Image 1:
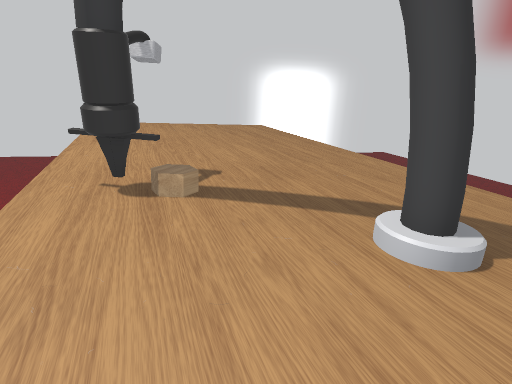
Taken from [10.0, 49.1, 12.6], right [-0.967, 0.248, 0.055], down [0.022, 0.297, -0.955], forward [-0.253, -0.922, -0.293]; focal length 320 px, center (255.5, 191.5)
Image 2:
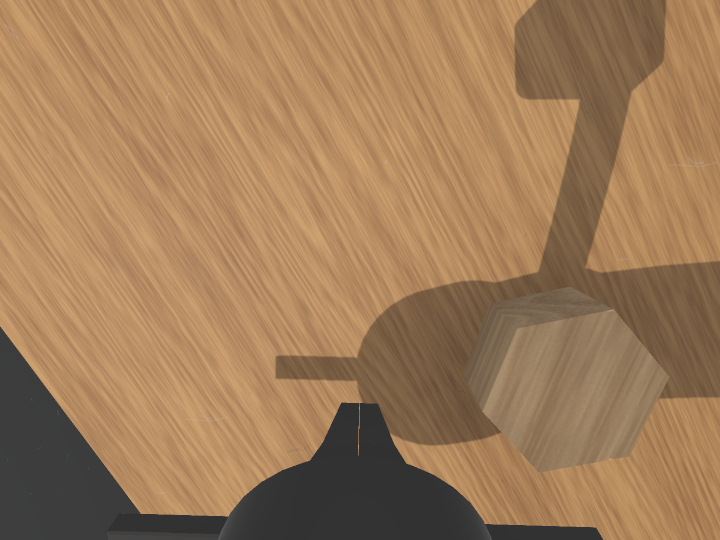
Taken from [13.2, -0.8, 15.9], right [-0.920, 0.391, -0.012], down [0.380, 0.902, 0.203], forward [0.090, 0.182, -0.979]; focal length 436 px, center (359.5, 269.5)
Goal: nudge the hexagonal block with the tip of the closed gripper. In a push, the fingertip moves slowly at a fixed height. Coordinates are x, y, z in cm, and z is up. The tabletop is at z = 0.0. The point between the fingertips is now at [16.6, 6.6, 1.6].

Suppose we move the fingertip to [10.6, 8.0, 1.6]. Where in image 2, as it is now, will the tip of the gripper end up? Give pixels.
[530, 383]

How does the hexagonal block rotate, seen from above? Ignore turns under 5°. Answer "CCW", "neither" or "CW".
neither
